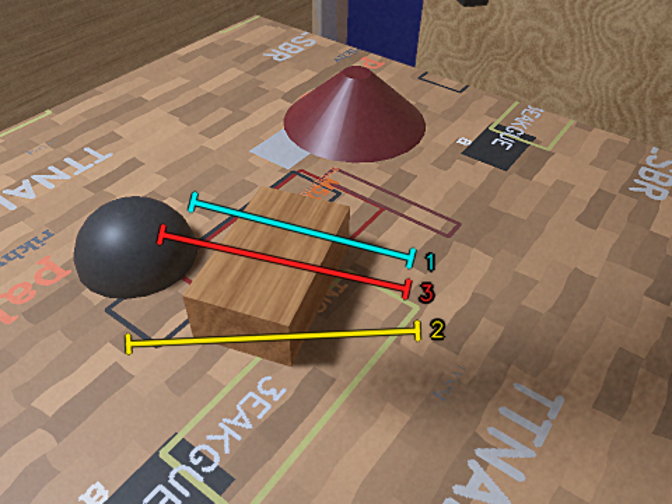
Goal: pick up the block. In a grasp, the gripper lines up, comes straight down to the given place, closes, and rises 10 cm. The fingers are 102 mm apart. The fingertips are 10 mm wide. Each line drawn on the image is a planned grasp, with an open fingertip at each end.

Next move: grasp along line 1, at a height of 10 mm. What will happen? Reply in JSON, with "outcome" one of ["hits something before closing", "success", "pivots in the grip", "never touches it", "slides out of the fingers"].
{"outcome": "success"}
